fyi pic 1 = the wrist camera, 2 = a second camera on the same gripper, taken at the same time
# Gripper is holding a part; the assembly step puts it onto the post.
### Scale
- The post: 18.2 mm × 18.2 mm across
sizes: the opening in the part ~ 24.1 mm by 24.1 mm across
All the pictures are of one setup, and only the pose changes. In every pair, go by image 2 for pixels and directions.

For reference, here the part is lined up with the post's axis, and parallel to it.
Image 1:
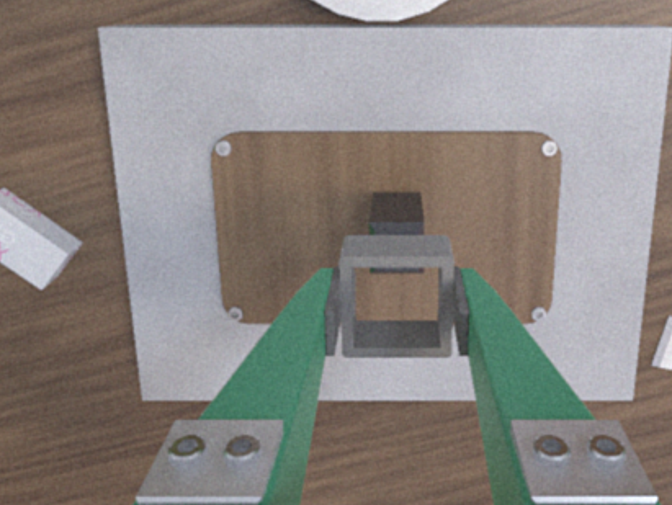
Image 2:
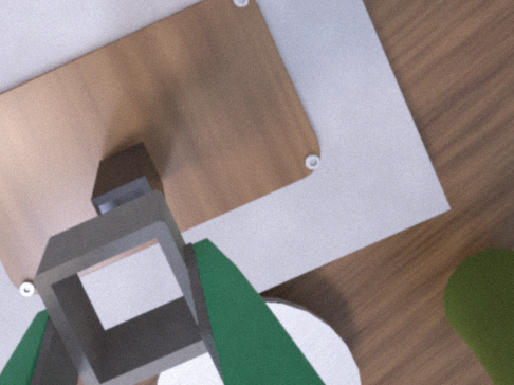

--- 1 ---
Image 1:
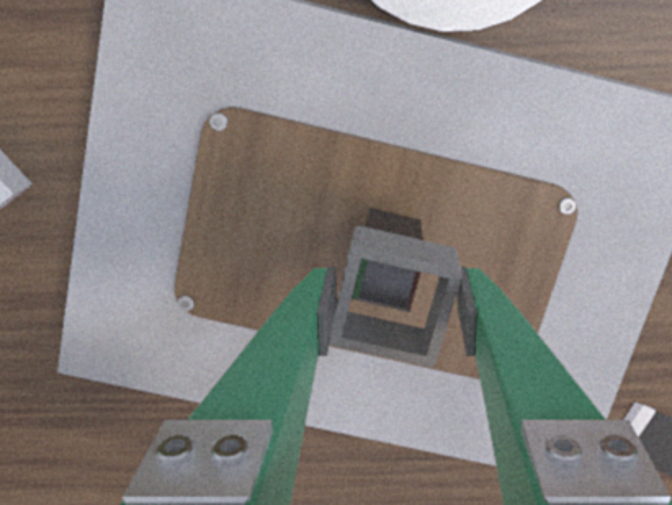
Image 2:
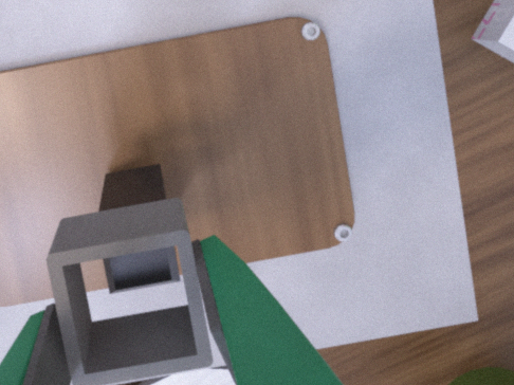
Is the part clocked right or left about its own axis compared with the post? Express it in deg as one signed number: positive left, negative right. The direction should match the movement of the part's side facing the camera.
0

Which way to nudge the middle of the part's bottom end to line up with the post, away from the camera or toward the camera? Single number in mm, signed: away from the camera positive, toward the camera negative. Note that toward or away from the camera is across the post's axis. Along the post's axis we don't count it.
-1.1

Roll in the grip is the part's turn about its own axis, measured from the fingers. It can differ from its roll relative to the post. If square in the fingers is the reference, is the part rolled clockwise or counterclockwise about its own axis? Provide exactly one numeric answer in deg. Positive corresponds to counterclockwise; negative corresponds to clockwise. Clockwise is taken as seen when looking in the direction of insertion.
-14
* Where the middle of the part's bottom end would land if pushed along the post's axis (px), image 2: (131, 262)

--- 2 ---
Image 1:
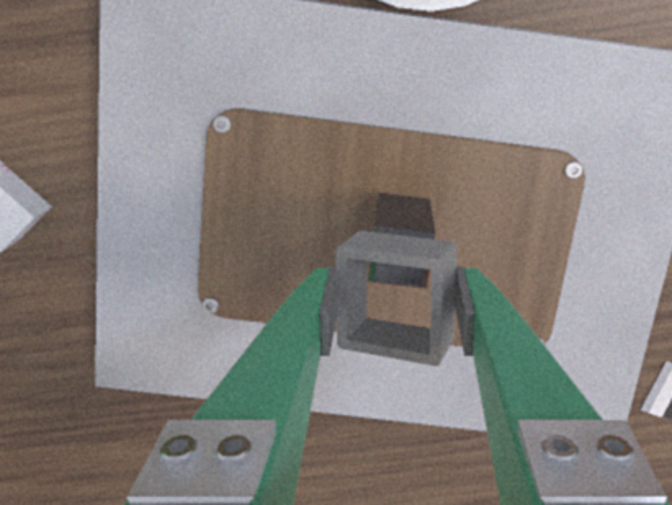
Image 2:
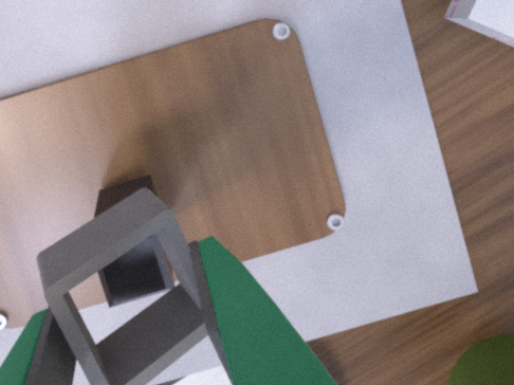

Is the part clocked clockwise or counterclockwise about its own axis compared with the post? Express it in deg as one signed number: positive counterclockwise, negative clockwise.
+8

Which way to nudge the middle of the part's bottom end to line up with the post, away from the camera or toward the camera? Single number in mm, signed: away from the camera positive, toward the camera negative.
+3.9

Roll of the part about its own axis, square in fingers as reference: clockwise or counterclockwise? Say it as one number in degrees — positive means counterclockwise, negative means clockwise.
-1
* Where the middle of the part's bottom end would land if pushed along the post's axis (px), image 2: (119, 256)

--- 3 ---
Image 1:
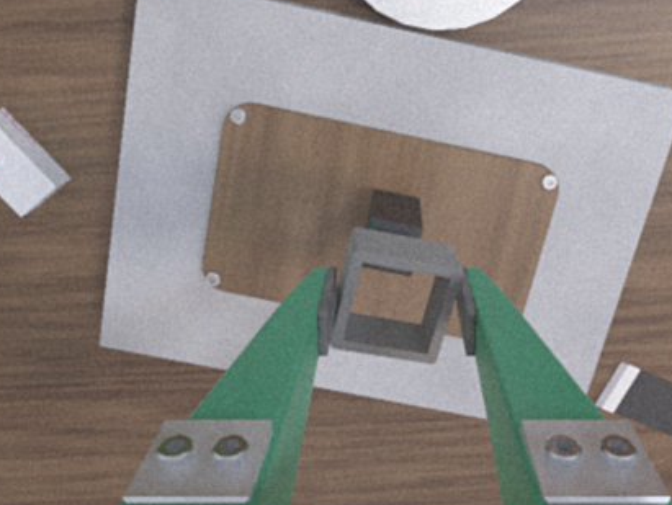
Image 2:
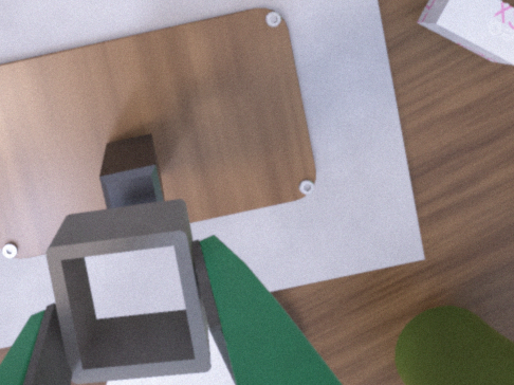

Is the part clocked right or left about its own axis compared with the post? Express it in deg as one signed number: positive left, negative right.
-2

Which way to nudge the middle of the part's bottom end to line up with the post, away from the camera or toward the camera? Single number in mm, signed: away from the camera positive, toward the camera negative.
-2.4

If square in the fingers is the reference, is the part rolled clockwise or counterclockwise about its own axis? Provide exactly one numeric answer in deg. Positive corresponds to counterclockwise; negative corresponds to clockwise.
-14
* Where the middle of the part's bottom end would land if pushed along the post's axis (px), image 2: (135, 208)

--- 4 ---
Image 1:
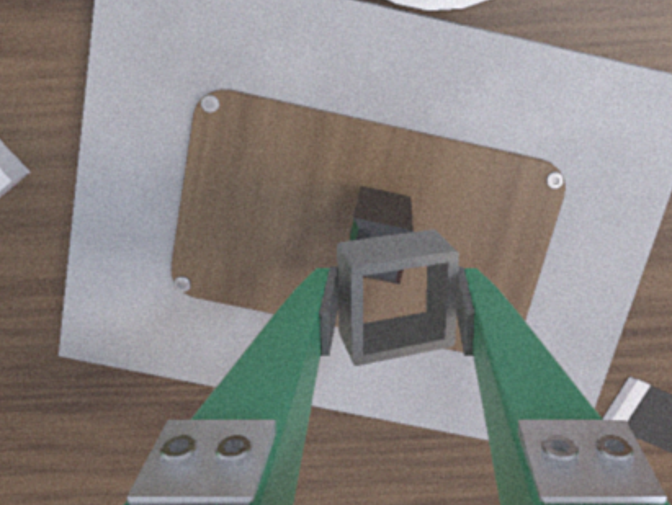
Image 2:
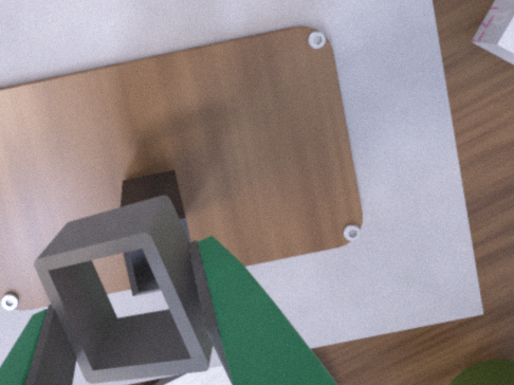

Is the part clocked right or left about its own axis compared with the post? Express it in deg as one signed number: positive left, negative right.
+13

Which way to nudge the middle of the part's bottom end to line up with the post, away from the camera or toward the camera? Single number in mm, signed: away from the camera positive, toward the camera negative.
+4.0

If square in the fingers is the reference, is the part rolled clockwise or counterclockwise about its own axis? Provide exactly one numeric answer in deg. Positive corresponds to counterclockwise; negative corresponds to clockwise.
-1
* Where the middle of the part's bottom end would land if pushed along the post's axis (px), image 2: (138, 248)
